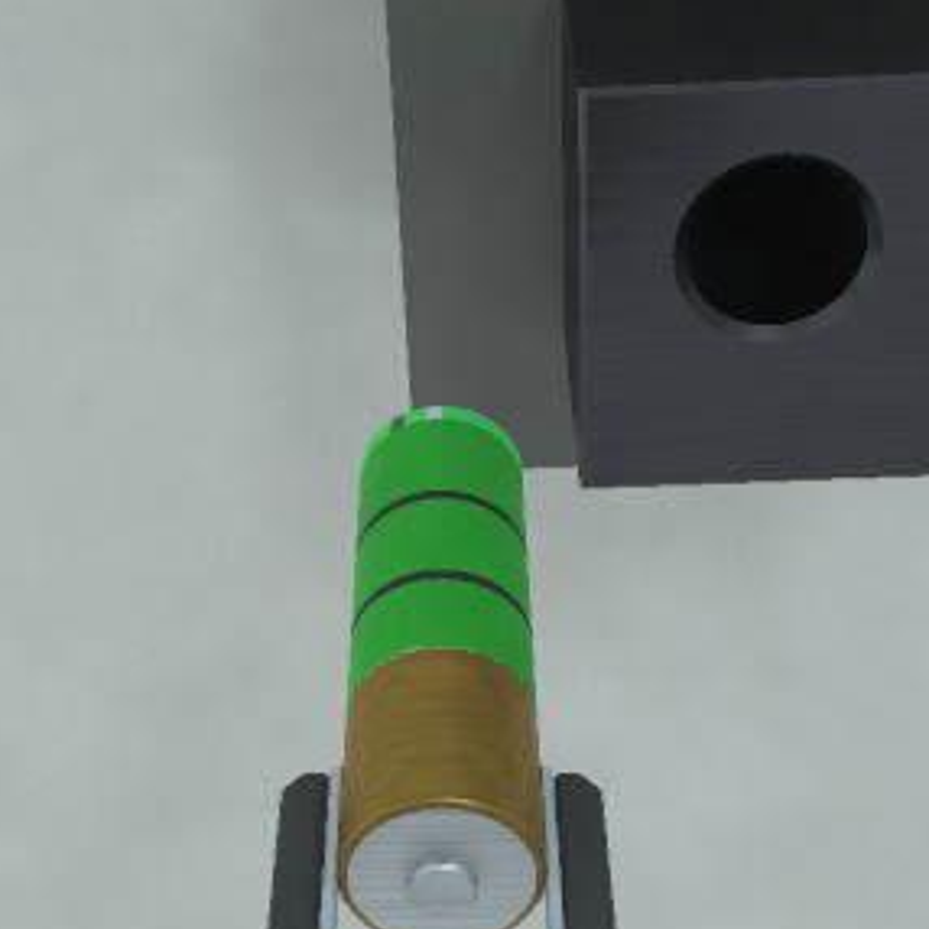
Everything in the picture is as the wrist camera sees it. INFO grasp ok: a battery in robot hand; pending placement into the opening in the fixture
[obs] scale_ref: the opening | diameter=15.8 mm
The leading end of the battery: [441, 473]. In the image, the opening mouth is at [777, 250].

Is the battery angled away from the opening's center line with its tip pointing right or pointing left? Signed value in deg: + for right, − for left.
0

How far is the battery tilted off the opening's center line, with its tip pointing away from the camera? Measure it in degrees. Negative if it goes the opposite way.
0

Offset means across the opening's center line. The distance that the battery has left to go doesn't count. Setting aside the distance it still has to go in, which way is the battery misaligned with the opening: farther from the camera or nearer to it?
Farther
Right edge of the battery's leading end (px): [521, 462]
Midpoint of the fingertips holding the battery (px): [441, 789]
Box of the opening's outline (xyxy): [686, 165, 870, 331]
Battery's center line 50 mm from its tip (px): [441, 879]
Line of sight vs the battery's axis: 33°
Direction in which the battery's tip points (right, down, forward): [0.00, -0.60, 0.80]
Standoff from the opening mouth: 7 mm
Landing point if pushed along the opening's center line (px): [441, 428]
